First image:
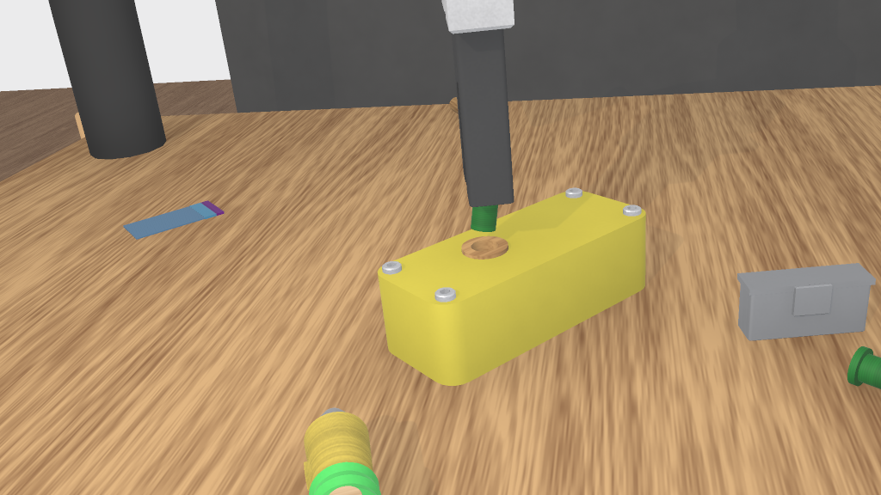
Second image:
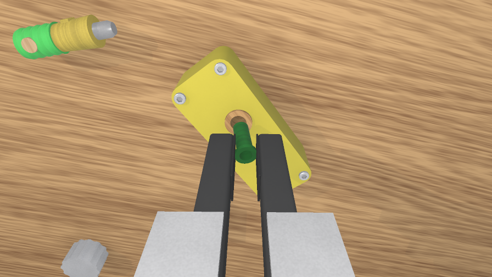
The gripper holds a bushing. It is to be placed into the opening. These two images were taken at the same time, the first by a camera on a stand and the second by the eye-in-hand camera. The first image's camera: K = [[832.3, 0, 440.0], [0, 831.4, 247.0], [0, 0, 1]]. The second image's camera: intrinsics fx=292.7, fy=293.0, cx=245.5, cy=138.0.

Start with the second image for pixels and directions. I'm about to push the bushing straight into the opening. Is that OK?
Not yet. Swing the bushing's back end 9° left and 10° towards the camera, pivoting on its leading end. Move the bushing 1.3 mm left. Then push it straight in.

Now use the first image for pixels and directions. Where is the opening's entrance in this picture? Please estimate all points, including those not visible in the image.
(484, 245)

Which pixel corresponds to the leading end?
(483, 228)

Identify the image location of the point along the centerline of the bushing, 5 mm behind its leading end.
(484, 214)

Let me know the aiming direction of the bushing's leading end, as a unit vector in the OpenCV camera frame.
[-0.08, 0.96, 0.27]

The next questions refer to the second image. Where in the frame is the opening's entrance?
(238, 123)

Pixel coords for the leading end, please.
(240, 127)

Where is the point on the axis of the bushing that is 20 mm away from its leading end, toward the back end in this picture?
(245, 153)

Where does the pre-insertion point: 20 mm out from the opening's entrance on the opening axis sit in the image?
(237, 141)

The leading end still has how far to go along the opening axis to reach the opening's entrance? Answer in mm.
5.5 mm

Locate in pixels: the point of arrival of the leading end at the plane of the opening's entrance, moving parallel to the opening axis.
(240, 123)

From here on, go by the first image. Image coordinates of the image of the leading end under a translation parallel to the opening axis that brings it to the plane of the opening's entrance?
(484, 243)

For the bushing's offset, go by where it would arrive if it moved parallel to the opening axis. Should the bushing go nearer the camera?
Yes

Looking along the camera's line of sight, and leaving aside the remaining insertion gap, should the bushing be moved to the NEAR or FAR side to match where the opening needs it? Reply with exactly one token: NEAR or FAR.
NEAR
